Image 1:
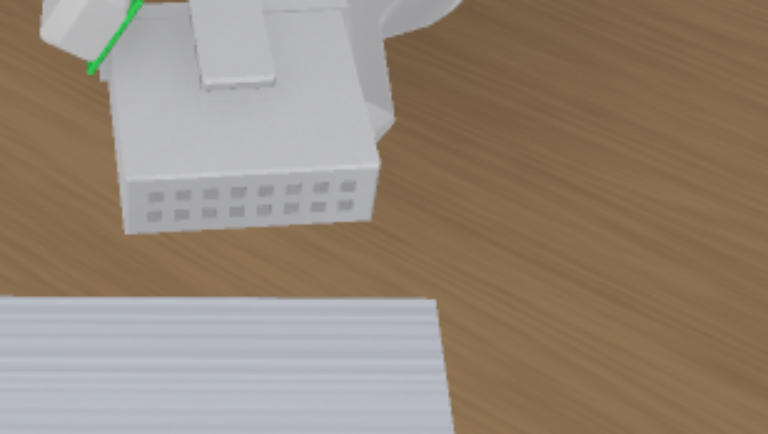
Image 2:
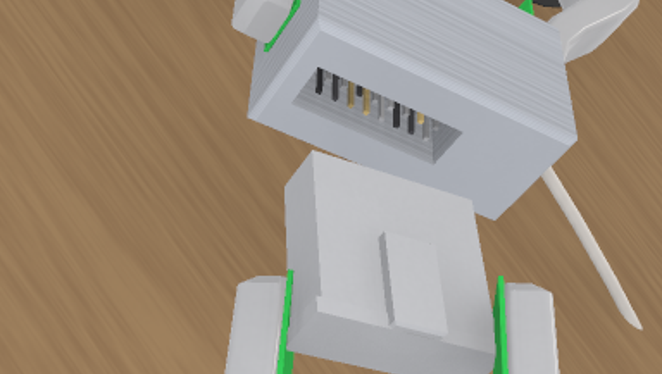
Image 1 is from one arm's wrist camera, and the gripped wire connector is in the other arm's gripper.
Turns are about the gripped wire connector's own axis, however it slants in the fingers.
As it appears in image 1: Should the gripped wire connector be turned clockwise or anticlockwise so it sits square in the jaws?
Clockwise

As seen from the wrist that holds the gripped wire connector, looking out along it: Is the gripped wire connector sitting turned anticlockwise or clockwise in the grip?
Clockwise
